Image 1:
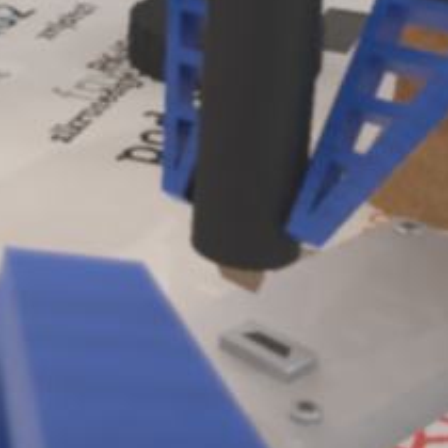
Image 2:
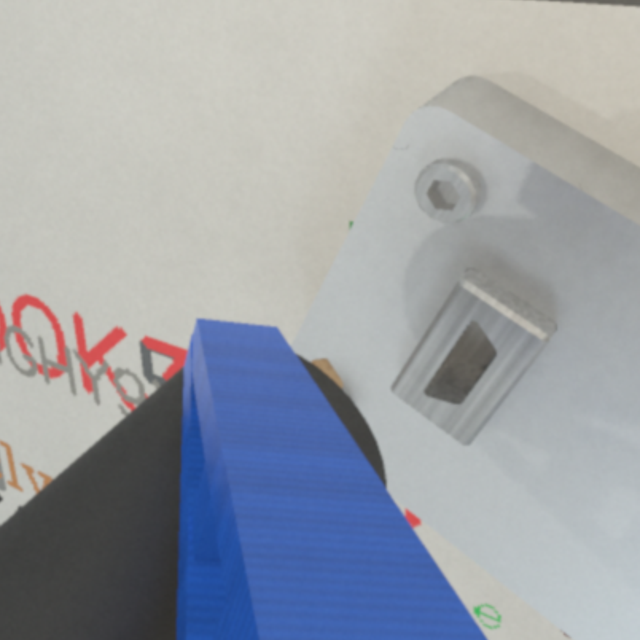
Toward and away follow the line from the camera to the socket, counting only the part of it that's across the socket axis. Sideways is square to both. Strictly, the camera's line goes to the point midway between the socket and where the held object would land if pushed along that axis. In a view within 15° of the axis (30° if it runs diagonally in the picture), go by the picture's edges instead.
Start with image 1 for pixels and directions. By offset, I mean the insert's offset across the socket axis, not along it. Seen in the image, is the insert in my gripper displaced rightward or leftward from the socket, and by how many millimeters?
Leftward, 4.6 mm

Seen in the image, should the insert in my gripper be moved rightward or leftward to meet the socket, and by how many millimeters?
Rightward, 4.6 mm

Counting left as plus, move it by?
-4.6 mm

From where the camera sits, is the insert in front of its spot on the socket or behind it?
in front

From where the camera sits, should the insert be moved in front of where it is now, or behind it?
behind
